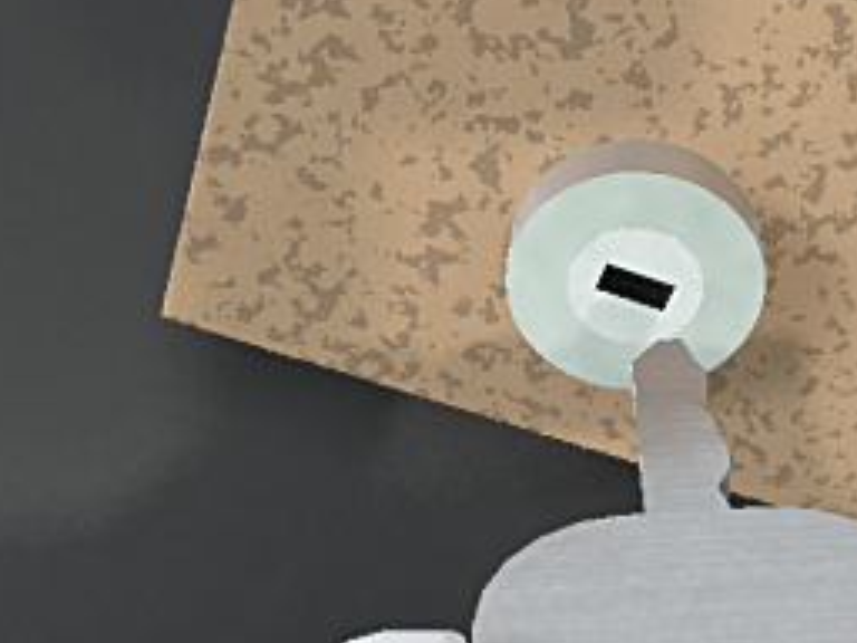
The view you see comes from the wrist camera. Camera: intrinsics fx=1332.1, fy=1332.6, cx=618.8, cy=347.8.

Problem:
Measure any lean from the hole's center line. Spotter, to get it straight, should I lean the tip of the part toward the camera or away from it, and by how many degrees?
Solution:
Toward the camera, 4°
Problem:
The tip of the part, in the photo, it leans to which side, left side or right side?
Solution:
left
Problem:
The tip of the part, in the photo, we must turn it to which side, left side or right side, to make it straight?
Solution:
right
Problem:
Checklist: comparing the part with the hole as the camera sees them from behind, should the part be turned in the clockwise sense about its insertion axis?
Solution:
Yes
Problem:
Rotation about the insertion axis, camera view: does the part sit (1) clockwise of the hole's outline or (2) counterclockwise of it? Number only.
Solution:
2
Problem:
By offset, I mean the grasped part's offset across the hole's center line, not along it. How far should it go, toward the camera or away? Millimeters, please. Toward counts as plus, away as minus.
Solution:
-4 mm
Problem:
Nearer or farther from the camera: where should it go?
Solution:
farther
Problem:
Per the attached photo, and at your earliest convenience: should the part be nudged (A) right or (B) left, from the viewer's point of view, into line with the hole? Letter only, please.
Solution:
B
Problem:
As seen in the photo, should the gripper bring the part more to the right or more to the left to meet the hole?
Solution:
It should bring it more to the left.
